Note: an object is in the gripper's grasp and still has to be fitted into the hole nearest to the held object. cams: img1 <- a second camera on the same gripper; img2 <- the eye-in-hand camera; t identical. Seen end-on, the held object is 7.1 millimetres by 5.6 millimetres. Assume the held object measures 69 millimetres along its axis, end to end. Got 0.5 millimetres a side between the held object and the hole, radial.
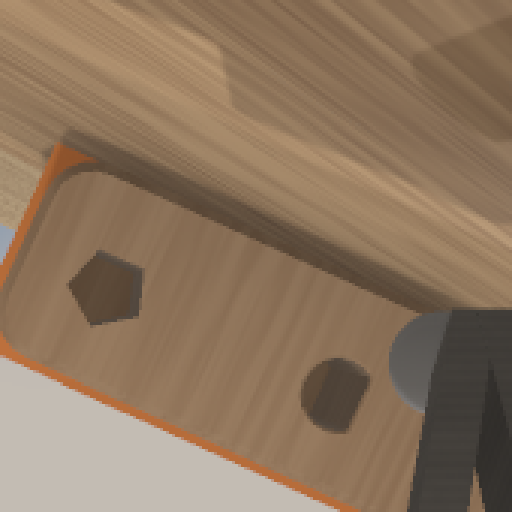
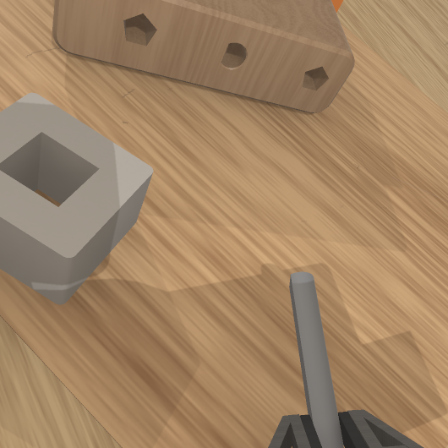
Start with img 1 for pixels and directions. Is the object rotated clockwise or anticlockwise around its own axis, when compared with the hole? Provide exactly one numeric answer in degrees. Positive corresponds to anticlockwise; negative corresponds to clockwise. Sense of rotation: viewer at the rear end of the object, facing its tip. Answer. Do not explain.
24.4
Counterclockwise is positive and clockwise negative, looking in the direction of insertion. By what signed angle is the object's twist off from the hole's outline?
+24.4°
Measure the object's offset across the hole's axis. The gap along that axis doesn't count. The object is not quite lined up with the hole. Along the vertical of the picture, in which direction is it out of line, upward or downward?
Upward
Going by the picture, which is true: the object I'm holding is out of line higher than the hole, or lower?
higher
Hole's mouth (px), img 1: (339, 394)
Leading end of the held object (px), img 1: (439, 363)
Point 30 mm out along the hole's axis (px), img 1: (389, 411)
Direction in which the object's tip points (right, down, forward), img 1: [-0.02, 0.00, 1.00]
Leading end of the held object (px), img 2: (298, 279)
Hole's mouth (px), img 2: (233, 56)
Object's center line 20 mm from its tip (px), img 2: (311, 359)
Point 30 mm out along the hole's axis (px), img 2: (247, 124)
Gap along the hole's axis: 76.9 mm
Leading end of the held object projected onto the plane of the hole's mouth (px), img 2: (251, 72)
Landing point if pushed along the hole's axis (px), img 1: (291, 339)
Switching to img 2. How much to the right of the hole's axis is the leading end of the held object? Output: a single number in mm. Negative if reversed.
4.3
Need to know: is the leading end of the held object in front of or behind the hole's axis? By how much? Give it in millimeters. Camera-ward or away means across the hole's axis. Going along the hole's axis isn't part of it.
7.0 mm behind
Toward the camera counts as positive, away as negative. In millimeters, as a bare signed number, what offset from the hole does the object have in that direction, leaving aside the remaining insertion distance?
-7.0
